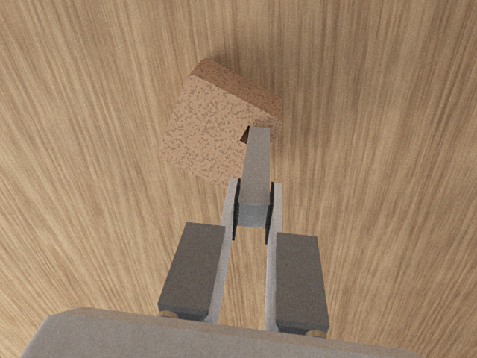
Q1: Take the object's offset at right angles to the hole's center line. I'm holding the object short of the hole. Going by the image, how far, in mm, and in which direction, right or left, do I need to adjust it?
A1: 4 mm, left
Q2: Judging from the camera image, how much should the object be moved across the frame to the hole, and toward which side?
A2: 4 mm toward the left
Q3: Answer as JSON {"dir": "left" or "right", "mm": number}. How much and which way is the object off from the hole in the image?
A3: {"dir": "right", "mm": 4}
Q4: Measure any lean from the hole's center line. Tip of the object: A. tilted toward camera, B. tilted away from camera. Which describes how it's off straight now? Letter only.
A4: B
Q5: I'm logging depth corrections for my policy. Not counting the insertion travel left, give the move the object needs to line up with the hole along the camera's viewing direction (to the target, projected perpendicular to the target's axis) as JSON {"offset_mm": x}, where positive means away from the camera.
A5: {"offset_mm": 2}
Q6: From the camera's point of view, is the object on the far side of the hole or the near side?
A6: The near side
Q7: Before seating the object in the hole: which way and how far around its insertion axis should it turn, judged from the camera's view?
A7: clockwise 24°
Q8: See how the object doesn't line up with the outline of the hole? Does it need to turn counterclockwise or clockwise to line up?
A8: clockwise
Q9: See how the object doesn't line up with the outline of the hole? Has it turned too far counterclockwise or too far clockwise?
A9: counterclockwise
